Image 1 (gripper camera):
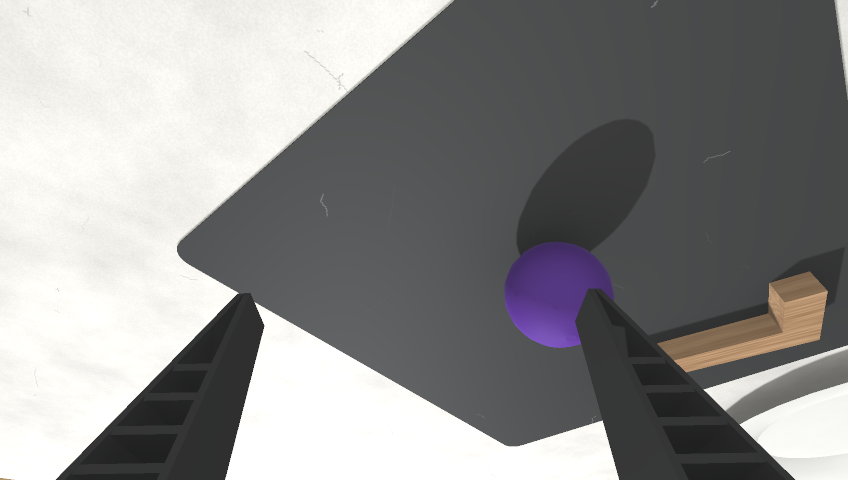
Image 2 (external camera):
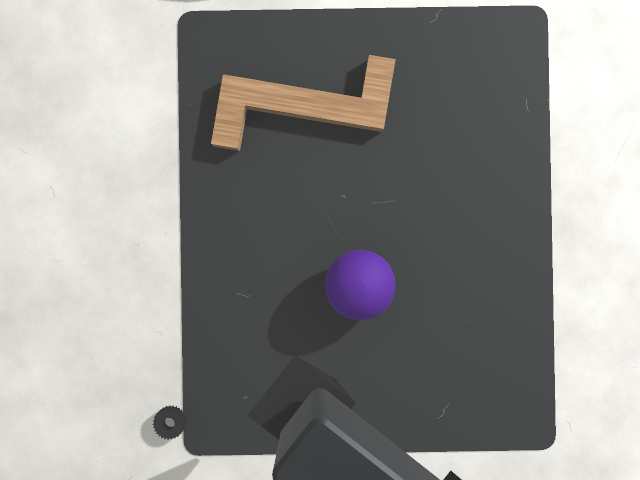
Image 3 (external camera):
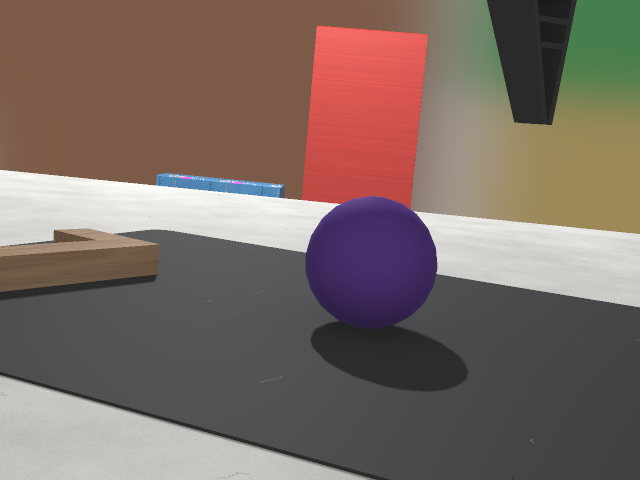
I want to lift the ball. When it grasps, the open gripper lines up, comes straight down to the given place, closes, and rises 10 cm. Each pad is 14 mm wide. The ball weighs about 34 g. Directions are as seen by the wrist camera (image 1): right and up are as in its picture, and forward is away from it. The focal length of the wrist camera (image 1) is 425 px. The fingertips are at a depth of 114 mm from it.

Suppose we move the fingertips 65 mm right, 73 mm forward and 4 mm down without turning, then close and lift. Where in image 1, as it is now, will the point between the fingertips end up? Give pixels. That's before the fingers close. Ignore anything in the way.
(568, 290)

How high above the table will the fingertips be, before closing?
28 mm

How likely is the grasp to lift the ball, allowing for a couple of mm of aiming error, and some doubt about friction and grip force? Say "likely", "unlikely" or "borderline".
likely
